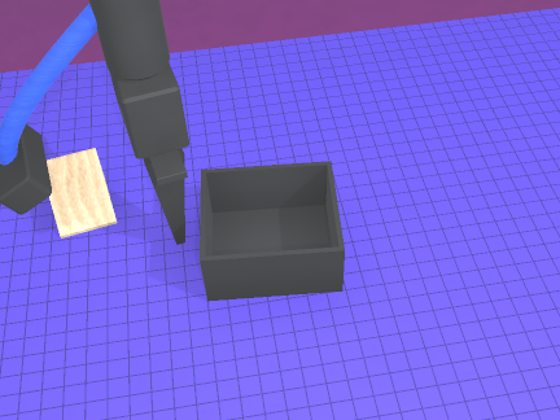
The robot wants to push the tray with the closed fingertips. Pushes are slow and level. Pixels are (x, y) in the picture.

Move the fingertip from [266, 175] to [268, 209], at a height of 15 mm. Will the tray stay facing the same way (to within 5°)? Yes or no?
Yes
